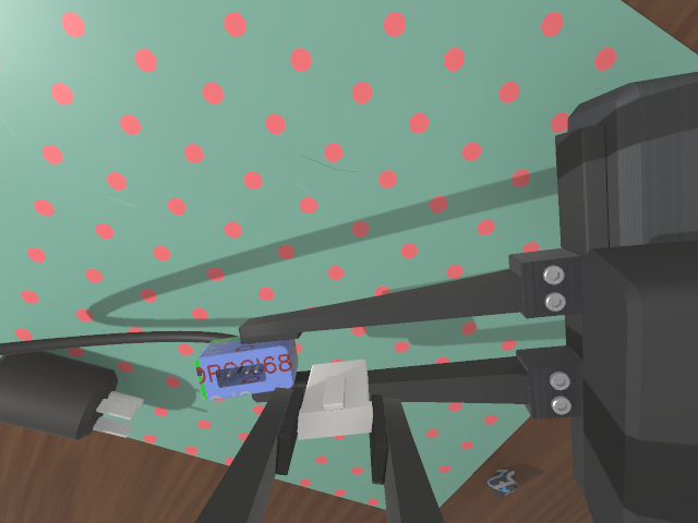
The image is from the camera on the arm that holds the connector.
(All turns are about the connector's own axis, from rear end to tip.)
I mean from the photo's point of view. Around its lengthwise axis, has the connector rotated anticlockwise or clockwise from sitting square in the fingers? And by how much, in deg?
Anticlockwise, 12°
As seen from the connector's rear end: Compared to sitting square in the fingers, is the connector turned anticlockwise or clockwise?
Anticlockwise
